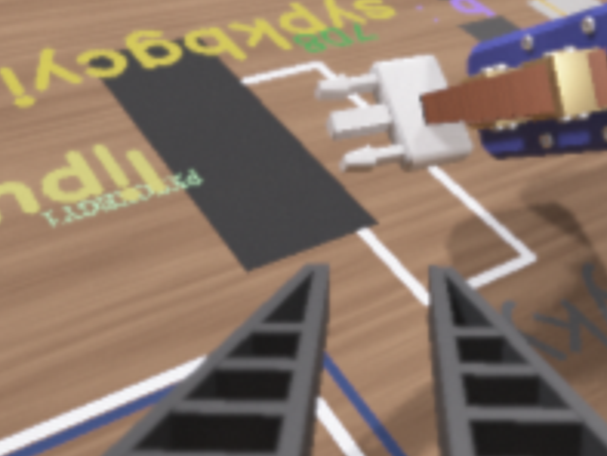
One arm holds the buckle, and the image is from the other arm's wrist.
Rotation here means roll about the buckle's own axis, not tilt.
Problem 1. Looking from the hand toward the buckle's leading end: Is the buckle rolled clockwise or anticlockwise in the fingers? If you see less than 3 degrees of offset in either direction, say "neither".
clockwise
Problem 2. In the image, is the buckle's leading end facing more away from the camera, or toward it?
toward
